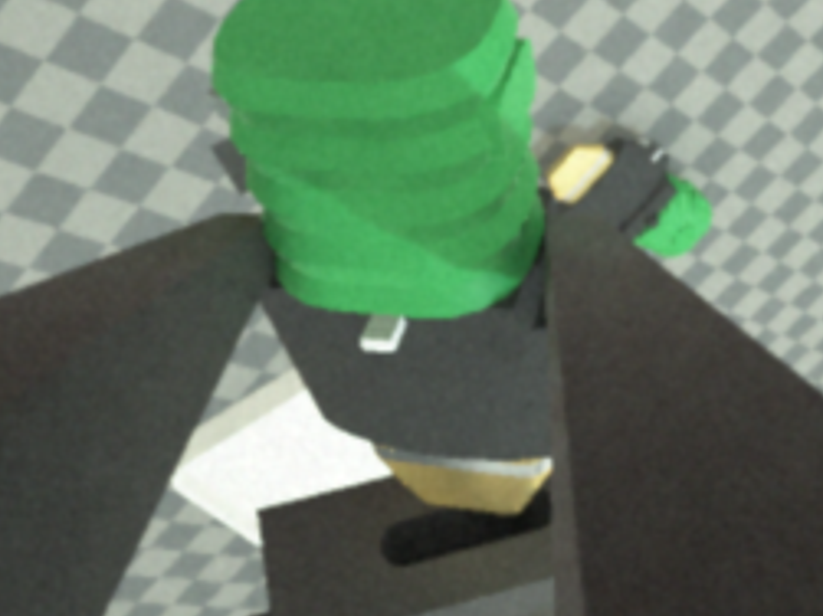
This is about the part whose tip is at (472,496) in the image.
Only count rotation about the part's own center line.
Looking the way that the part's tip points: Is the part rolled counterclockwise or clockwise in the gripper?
clockwise

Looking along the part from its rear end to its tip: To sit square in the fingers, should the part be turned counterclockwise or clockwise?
counterclockwise

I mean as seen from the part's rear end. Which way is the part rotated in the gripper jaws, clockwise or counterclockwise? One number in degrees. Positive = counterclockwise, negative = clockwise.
-13
